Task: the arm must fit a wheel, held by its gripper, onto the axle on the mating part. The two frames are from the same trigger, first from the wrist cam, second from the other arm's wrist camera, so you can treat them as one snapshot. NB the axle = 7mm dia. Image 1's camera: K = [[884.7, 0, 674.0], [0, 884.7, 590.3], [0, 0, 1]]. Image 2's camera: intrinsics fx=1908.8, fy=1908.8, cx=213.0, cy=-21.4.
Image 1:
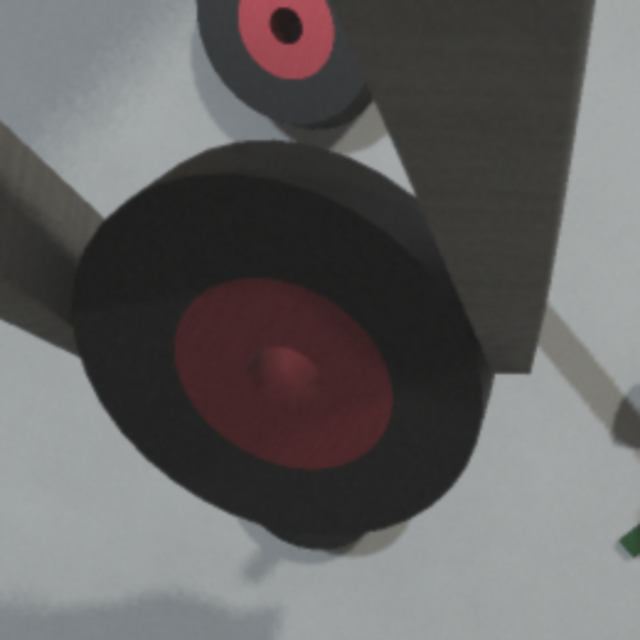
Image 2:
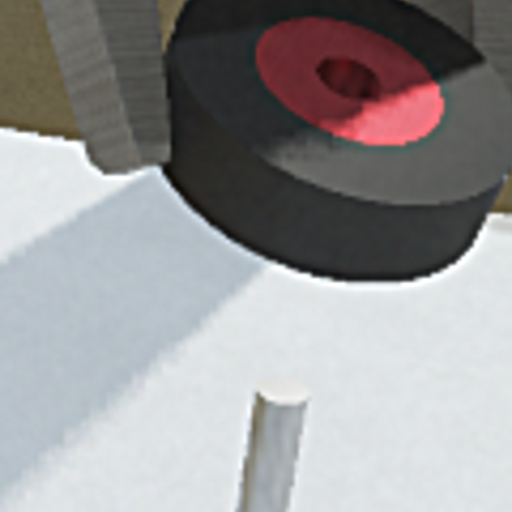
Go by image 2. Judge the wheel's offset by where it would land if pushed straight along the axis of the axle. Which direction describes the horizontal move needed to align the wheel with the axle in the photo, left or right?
Right
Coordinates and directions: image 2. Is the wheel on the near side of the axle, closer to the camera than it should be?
No
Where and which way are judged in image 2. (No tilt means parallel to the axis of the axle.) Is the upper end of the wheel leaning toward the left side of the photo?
No
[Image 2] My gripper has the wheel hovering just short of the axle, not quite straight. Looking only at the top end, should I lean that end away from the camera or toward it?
Away from the camera.
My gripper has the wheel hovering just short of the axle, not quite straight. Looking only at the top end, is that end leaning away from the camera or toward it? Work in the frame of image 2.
Toward the camera.
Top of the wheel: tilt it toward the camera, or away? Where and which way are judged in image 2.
Away
